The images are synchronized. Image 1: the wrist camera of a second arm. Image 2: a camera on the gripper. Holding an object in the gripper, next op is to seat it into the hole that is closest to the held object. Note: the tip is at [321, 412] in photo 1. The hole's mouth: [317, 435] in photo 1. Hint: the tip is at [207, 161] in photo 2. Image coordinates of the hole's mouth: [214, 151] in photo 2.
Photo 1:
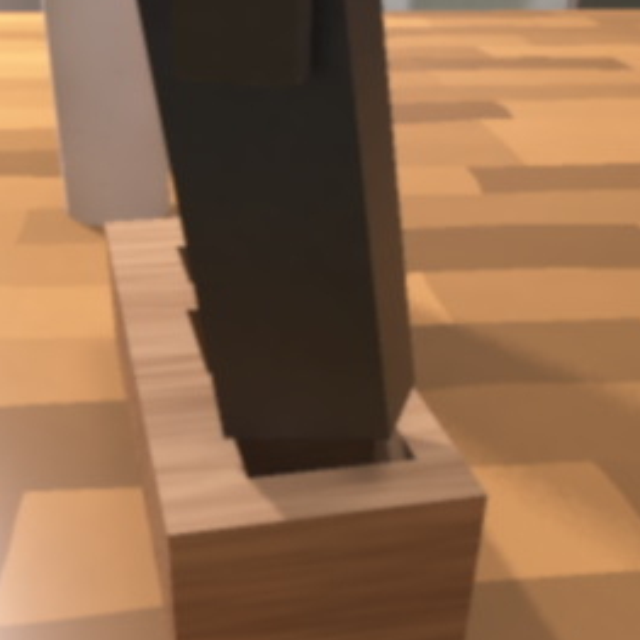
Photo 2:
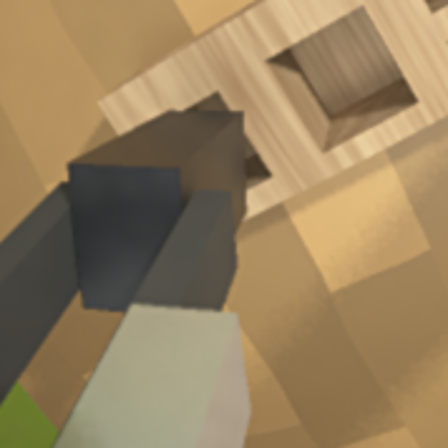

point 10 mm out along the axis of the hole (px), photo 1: [318, 395]
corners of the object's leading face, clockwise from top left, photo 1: [264, 387], [412, 385], [388, 441], [226, 439]
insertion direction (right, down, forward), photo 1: [-0.01, 0.83, 0.56]
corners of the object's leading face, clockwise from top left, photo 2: [170, 111], [242, 112], [246, 210], [175, 207]
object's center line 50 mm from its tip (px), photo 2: [168, 200]
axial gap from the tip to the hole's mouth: 0.006 m
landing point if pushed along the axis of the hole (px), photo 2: [212, 154]
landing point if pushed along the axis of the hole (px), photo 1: [320, 437]
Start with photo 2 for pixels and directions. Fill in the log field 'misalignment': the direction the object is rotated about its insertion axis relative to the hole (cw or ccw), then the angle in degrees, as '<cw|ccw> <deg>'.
cw 30
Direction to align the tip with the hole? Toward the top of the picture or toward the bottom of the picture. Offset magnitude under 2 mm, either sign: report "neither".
neither
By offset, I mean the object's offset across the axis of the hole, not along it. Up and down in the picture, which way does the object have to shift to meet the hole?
Up
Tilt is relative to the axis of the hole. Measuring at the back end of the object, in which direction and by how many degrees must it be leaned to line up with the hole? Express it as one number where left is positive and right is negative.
+2°
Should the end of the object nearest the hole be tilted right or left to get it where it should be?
right
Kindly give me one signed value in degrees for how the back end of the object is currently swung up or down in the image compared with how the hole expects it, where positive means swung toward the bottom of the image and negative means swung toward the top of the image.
-10°
